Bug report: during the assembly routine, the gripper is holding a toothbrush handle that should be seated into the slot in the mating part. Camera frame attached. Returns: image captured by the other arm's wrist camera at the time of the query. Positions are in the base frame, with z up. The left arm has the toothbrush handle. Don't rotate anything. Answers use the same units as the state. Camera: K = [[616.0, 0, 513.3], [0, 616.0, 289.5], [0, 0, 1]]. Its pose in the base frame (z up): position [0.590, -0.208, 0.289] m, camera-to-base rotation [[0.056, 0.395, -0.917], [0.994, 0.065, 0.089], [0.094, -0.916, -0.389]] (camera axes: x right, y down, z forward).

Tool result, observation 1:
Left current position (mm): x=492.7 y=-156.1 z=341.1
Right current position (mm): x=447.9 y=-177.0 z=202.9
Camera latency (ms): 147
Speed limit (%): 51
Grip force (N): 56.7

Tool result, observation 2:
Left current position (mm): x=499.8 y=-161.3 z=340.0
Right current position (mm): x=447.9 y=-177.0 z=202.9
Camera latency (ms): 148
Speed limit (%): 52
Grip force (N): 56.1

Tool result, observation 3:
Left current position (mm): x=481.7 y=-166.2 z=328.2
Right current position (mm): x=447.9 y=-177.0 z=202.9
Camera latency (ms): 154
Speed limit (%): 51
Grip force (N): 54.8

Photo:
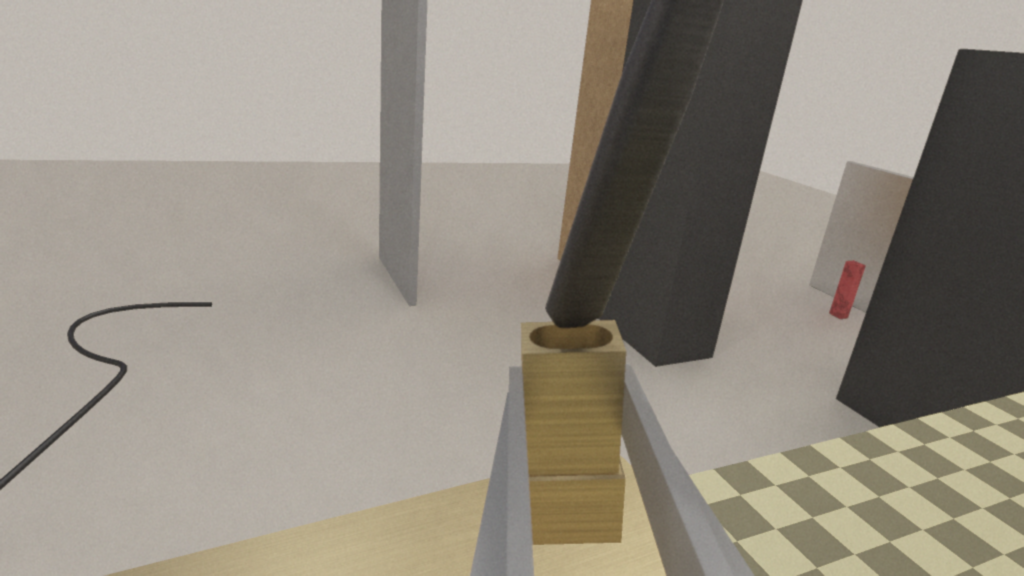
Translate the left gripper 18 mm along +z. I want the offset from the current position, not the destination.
x=0.0 y=0.0 z=18.0
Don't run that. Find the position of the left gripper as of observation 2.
x=499.8 y=-161.3 z=340.0
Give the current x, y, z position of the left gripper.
x=481.7 y=-166.2 z=328.2
